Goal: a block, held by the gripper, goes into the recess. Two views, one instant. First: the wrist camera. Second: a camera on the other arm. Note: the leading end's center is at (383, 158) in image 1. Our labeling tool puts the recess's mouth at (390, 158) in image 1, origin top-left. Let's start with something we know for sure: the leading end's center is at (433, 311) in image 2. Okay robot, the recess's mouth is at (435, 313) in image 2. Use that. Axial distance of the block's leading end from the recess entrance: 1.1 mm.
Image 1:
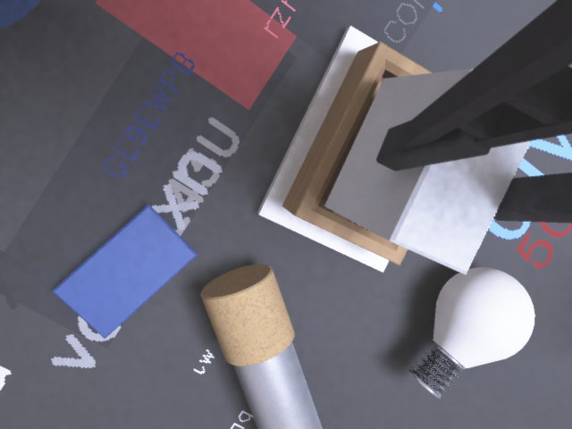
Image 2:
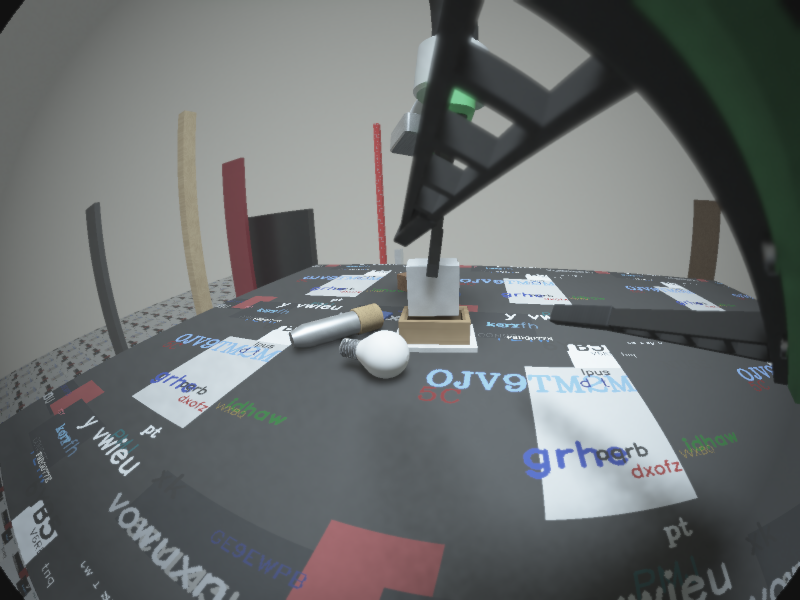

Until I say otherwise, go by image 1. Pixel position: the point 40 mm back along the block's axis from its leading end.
(463, 175)
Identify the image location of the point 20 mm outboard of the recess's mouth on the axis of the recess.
(421, 162)
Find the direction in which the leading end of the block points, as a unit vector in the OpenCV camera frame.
[-0.27, -0.20, 0.94]
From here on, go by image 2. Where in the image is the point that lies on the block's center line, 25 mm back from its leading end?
(433, 282)
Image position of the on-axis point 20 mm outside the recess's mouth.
(434, 290)
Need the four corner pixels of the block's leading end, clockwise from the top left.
(411, 306), (456, 305), (457, 315), (409, 316)
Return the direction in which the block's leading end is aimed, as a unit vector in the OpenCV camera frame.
[0.06, 0.93, 0.37]
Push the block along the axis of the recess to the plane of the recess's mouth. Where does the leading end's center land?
(433, 312)
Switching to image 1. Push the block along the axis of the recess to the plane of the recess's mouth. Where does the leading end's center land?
(381, 158)
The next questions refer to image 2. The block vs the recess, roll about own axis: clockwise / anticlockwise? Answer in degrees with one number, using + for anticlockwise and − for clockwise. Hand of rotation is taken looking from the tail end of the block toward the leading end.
2
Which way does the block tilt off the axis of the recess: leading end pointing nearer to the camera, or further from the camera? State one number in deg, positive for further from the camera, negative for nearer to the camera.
5
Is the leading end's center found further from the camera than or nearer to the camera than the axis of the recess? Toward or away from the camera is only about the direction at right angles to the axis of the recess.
Further
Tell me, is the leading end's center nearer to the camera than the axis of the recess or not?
No
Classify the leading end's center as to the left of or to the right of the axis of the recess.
Left
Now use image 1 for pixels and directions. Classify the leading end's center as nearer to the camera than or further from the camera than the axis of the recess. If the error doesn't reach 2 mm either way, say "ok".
Nearer
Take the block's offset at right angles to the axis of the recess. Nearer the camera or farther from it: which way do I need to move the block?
Farther from it.
